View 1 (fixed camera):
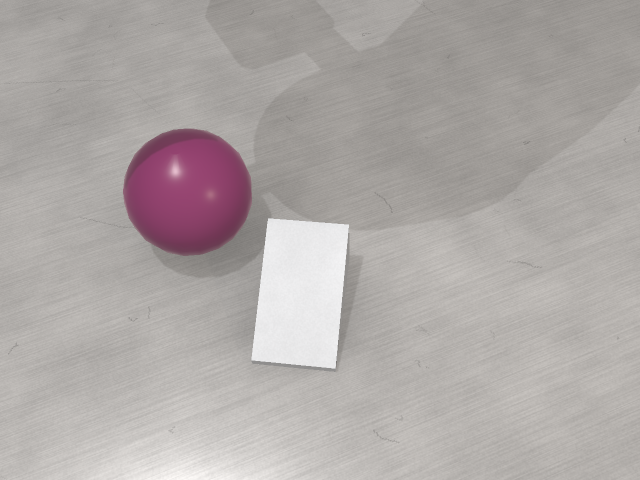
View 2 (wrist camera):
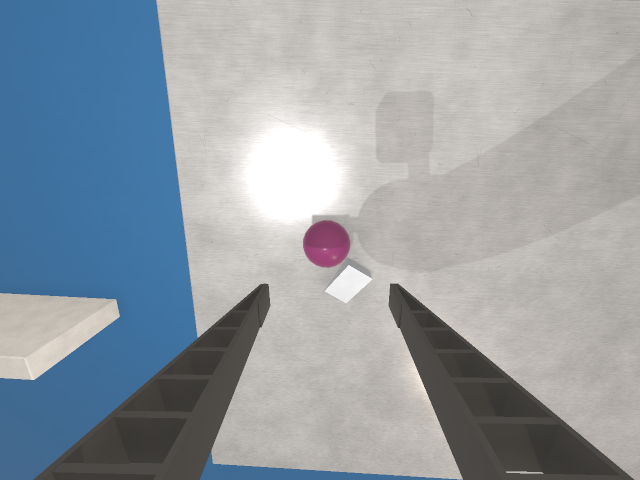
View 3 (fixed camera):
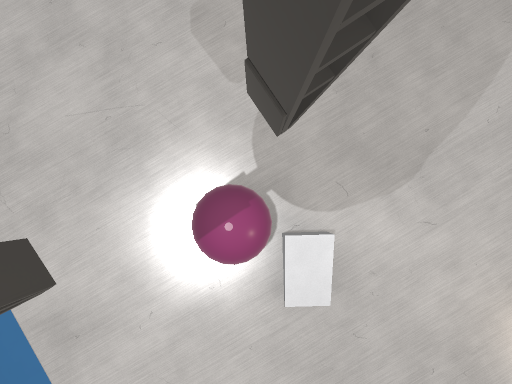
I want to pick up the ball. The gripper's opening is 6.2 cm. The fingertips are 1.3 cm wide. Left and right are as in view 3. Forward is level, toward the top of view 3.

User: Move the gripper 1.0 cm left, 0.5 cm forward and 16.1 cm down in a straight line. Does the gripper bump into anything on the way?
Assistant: No
